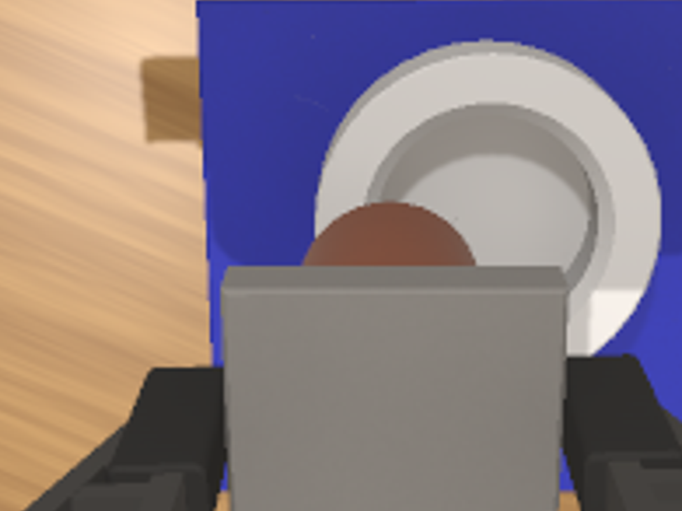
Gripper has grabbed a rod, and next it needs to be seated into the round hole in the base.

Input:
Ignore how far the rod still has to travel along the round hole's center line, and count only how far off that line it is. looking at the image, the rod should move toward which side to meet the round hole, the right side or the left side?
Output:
the right side
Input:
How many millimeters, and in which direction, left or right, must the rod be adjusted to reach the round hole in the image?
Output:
14.7 mm, right
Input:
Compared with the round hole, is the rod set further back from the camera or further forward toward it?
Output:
Further back
